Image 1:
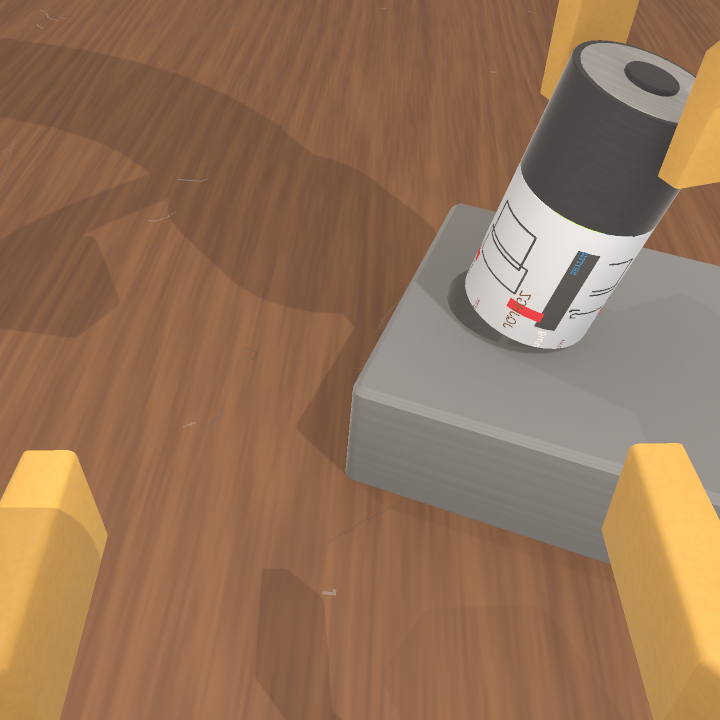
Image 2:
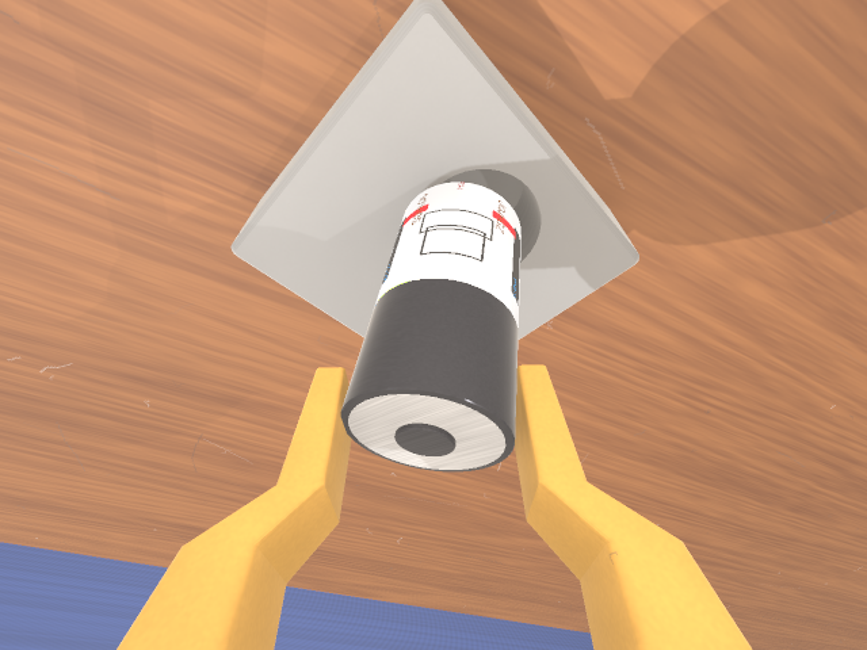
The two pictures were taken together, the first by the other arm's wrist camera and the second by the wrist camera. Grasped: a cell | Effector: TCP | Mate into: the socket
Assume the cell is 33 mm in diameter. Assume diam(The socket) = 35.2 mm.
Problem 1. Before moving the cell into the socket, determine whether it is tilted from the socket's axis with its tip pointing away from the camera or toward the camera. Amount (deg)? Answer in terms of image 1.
1° away
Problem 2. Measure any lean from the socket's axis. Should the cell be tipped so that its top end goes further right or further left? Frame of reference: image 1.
left
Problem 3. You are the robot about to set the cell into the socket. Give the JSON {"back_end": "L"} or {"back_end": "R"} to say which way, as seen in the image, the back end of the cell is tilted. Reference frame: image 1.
{"back_end": "R"}
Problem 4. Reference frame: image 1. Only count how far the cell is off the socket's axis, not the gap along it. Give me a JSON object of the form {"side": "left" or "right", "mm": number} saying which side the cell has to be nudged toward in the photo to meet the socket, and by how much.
{"side": "left", "mm": 3}
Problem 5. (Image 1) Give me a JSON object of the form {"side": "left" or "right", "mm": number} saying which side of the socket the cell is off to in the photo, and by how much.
{"side": "right", "mm": 3}
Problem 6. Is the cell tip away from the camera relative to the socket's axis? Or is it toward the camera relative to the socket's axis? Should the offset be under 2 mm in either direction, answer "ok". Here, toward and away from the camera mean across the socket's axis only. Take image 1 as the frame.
Toward
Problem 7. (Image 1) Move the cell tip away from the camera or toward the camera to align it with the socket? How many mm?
5 mm away
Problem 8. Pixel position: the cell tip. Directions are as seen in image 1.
[526, 301]
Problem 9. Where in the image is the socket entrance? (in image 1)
[514, 302]
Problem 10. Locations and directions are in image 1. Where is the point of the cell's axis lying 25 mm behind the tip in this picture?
[570, 224]
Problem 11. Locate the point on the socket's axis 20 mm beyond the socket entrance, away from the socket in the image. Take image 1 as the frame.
[530, 237]
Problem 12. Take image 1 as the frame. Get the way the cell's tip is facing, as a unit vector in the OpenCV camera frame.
[-0.26, 0.66, 0.71]
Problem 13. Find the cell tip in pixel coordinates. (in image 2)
[460, 234]
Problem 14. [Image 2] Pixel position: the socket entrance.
[479, 229]
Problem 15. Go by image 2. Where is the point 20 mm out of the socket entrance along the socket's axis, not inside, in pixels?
[485, 269]
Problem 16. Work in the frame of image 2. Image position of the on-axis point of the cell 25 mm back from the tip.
[449, 299]
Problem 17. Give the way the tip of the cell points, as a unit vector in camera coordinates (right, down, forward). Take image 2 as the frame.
[0.15, -0.76, 0.64]
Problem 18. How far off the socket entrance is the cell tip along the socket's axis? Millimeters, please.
5 mm
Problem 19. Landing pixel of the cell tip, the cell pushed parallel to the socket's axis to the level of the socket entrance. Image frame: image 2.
[459, 226]
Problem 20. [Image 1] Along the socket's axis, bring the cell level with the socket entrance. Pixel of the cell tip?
[522, 316]
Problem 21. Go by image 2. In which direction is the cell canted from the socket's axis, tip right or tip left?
Right
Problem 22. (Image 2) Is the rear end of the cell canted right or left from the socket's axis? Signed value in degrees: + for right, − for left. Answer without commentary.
-10
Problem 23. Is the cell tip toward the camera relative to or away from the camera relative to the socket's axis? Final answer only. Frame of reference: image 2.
Toward
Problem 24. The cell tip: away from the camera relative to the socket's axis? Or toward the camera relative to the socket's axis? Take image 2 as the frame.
Toward
